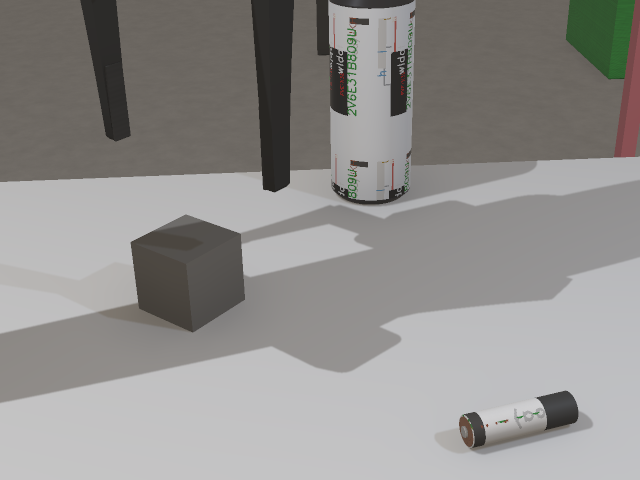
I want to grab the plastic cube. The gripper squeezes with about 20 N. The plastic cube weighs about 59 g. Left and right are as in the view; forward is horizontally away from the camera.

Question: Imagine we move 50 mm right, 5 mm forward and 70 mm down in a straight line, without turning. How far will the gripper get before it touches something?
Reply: All the way
